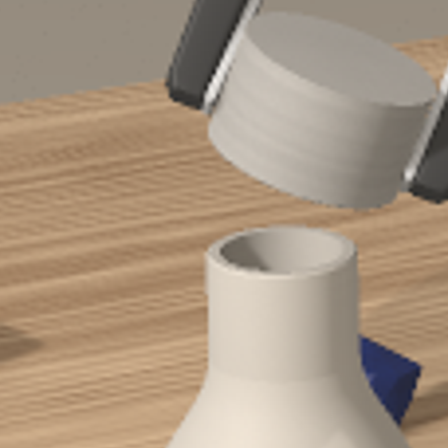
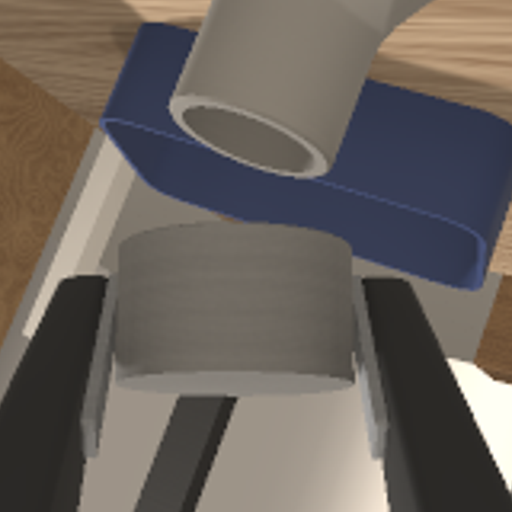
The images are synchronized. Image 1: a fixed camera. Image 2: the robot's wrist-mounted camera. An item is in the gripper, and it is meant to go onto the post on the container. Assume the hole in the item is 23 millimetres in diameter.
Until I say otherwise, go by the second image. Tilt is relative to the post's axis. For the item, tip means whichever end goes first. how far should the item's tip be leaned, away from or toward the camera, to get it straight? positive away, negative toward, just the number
-2.2°

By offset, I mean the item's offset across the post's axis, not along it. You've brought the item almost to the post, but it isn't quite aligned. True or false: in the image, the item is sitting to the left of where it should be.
False

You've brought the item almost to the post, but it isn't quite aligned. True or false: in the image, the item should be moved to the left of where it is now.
True

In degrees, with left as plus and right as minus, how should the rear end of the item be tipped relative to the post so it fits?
+20.5°
